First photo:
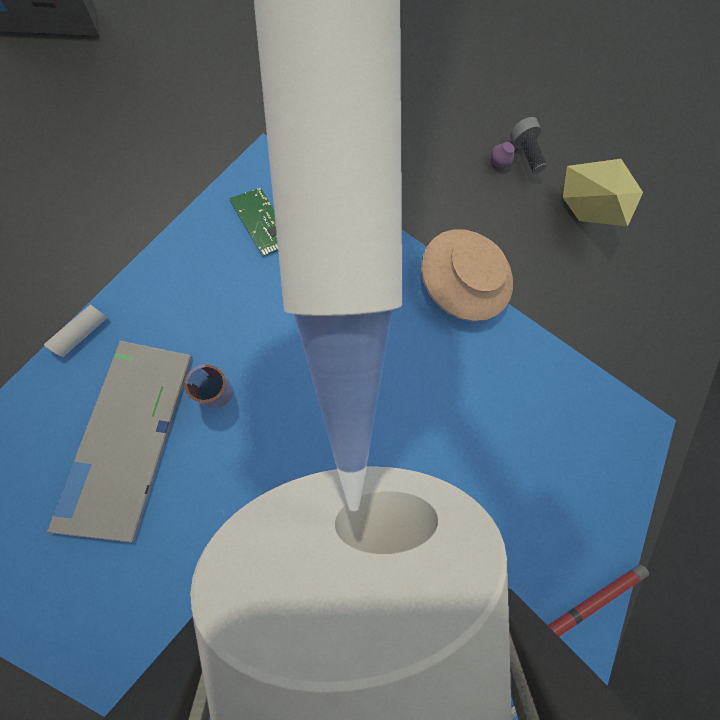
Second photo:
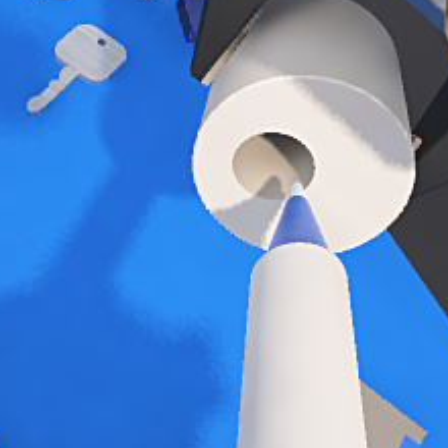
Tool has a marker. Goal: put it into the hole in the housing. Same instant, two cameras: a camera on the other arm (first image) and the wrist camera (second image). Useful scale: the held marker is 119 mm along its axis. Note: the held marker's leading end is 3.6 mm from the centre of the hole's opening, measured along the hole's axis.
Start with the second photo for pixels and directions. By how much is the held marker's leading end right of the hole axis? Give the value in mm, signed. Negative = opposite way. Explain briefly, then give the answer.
Leading end at (297, 185), hole at (273, 167)
Gap along the axis ≈ 3.6 mm
Pushed straight in, it lands at (297, 175)
Its miss has a component of 24.6 px right
Scale that way ≈ 4.55 px/mm
Offset = 24.6 / 4.55 = 5.4 mm
=> 5.4
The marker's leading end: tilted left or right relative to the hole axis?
Left
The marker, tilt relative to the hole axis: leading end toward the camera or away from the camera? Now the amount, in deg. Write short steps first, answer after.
Leading end at (297, 185)
50 mm back along its center line: (299, 344)
If it were straight, that would be at (284, 373)
The difference has a component of 27.1 px toward the camera
At about 4.14 px/mm, that's 27.1 / 4.14 = 6.5 mm
Its rear end leans asin(6.5 / 50) = 7° that way, so its leading end points away from the camera
=> Away, 7°
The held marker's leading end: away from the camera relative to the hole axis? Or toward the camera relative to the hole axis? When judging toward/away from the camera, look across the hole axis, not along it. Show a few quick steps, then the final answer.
The second photo: leading end at (297, 185), hole at (273, 167)
The first photo: leading end at (353, 507), hole at (385, 518)
Let g be the gap along the axis, d the offset away from the second photo's camera, and s the offset to the right in the second photo
s ≈ 5.4 mm
In the second photo it looks 3.3 mm out along the axis: 0.58 g + 0.81 d - 0.02 s = 3.3
In the first photo it looks 1.9 mm out along the axis: 0.84 g + 0.43 d - 0.33 s = 1.9
Solving: g = 3.5 mm, d = 1.7 mm
=> Away
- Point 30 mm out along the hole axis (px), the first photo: (372, 351)
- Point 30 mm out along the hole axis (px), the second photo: (262, 261)
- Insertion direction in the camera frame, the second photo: [0.01, -0.60, 0.80]
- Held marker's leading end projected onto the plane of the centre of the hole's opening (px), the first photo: (355, 526)
